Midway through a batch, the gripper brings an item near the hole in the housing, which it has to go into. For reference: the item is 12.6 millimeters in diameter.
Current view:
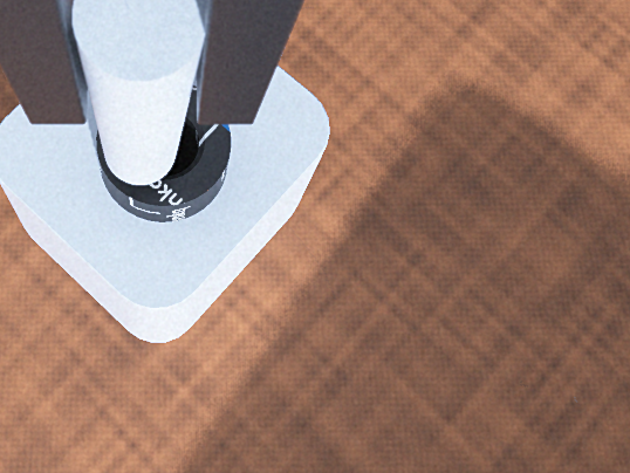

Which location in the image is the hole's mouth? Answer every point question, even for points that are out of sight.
(163, 140)
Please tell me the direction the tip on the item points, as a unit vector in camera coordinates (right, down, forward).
[-0.02, 0.21, 0.98]
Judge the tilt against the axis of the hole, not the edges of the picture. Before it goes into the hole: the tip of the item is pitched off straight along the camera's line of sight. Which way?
Away from the lens
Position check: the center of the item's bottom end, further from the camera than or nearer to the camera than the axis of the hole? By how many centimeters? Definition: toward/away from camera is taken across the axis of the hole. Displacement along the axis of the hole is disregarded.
nearer, 0.43 cm
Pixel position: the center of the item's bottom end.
(140, 148)
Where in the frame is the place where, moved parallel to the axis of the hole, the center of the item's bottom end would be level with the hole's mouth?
(141, 163)
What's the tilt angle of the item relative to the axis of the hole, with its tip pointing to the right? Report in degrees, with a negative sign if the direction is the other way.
-1
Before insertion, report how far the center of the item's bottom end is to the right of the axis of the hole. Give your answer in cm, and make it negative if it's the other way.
-0.43
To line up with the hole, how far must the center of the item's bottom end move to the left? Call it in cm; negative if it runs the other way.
-0.43
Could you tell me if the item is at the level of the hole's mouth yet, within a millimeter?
no
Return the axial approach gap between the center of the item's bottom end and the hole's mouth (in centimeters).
0.81 cm
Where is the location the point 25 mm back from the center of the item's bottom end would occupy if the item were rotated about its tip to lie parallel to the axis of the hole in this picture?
(136, 94)
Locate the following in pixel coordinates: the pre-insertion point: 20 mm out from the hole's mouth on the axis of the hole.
(163, 99)
